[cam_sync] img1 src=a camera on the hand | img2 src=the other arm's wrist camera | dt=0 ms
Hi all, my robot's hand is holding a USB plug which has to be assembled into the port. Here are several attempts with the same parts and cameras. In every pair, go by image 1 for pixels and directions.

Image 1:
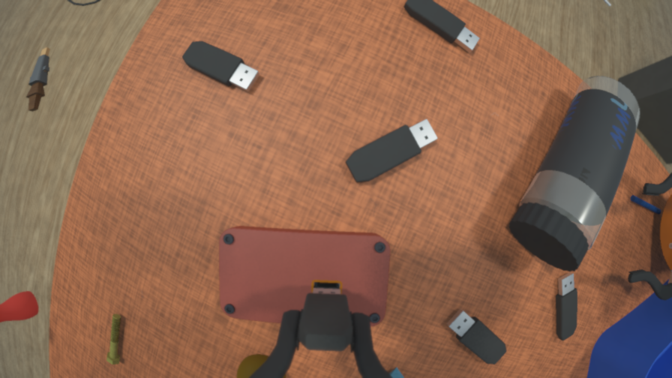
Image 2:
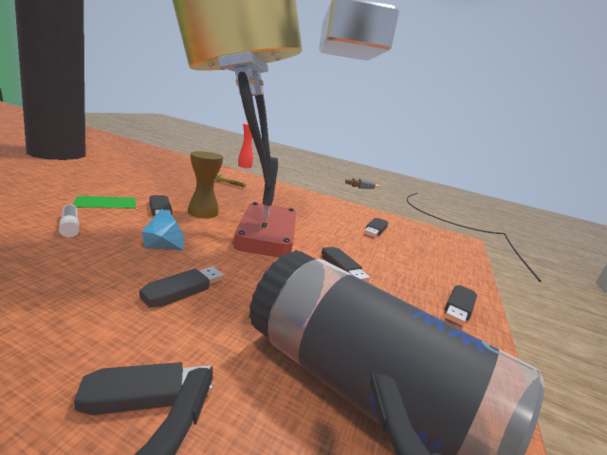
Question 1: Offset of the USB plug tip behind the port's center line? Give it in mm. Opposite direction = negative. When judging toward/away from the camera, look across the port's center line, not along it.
0
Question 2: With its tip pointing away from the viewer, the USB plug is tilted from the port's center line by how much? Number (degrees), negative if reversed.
0
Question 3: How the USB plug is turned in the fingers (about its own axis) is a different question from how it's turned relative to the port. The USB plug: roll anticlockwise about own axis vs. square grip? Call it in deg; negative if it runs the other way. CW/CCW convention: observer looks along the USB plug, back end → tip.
0
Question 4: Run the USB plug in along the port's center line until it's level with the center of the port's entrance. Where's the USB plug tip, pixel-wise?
(326, 287)

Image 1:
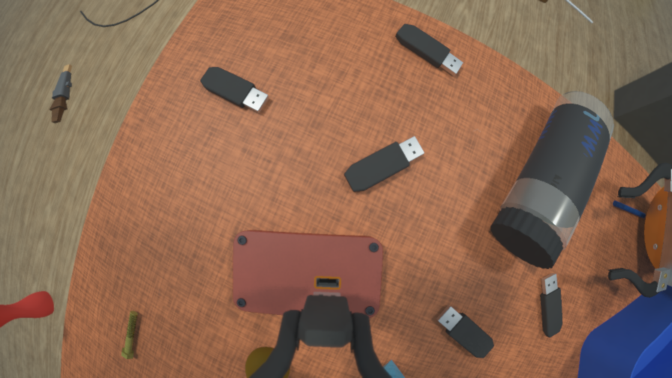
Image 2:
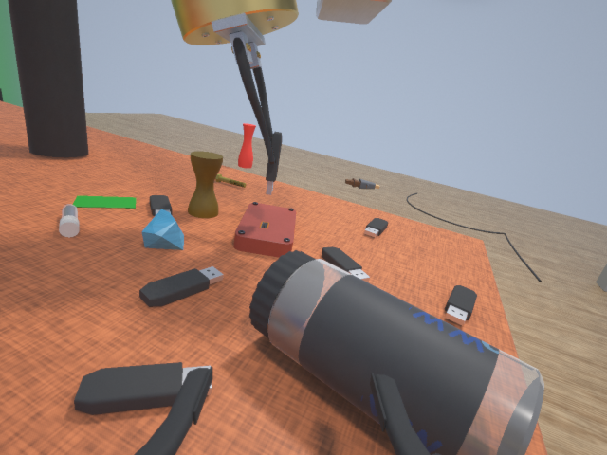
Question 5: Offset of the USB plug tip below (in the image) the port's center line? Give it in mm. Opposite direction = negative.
0
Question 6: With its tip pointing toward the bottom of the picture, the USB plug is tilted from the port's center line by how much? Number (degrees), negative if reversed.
0
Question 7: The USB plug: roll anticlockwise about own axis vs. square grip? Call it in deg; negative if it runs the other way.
0
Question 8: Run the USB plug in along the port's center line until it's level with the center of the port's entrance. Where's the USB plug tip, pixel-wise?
(327, 282)

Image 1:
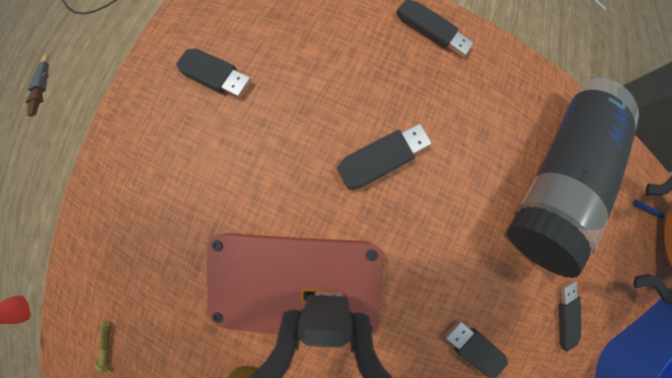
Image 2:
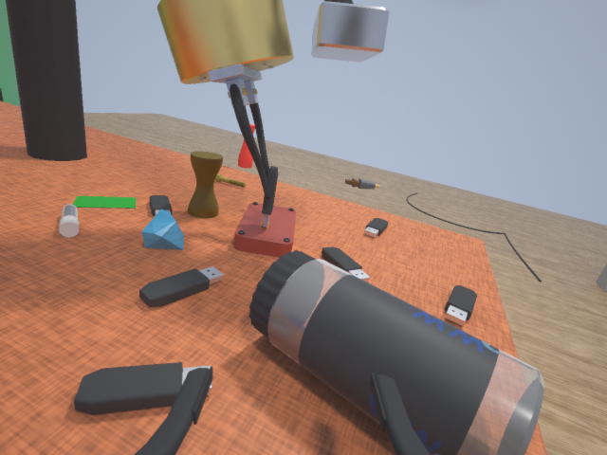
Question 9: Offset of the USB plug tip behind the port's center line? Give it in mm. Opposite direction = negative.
-1
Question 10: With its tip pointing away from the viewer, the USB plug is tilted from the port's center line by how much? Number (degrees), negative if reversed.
0
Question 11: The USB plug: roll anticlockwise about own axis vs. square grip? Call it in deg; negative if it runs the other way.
0
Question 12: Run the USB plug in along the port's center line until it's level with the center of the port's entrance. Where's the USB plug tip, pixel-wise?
(328, 295)
